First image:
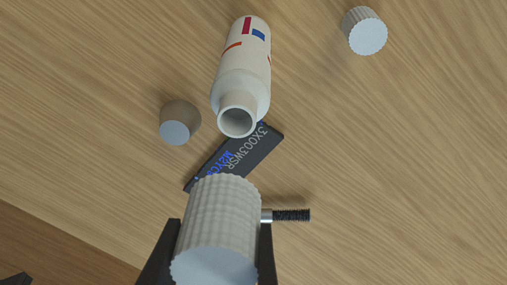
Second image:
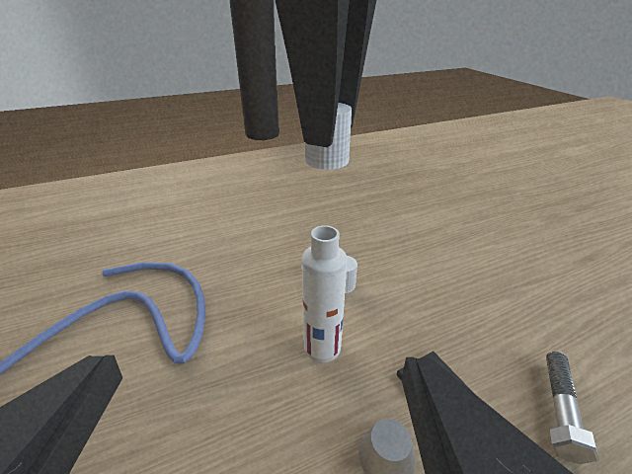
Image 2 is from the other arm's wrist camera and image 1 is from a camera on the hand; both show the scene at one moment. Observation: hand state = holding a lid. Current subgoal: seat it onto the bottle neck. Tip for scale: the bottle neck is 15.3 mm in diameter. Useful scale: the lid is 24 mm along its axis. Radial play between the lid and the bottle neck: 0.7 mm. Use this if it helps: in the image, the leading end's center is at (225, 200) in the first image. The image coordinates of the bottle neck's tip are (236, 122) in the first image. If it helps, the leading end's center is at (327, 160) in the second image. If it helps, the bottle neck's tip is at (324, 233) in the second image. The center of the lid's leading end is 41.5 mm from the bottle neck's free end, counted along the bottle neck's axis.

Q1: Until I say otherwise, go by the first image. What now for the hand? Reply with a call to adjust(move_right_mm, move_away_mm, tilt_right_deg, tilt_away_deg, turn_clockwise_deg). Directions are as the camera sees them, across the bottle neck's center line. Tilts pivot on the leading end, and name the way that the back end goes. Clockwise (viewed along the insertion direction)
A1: adjust(-0.5, 0.1, 0, 0, 0)
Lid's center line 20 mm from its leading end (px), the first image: (216, 260)
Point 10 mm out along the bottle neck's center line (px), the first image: (233, 137)
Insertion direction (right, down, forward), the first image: [0.05, -0.58, 0.81]
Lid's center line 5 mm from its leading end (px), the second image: (327, 150)
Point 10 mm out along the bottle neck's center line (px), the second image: (325, 217)
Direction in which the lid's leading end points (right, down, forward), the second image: [0.00, 0.81, 0.58]
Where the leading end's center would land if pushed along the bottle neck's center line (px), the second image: (325, 232)
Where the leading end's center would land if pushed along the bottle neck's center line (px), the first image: (237, 122)
